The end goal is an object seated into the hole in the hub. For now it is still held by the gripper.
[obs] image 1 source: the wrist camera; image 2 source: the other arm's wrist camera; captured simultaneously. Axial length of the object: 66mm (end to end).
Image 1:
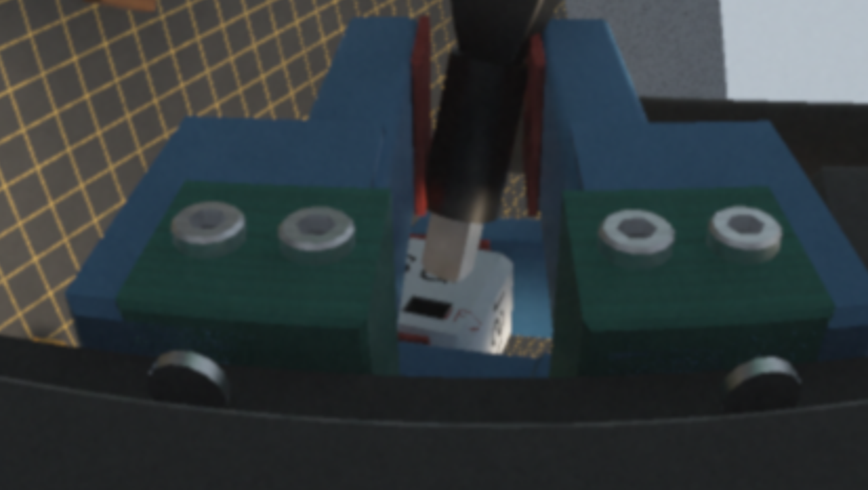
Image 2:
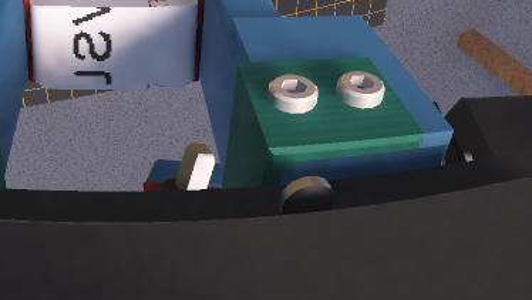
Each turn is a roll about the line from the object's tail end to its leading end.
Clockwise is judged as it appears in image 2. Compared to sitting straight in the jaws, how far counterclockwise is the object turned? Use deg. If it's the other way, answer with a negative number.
+27

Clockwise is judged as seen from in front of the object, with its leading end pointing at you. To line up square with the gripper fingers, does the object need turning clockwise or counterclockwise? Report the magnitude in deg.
27° clockwise

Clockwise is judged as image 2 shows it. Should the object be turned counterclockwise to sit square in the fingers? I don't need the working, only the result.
No

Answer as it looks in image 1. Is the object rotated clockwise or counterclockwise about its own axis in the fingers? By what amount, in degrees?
27° clockwise
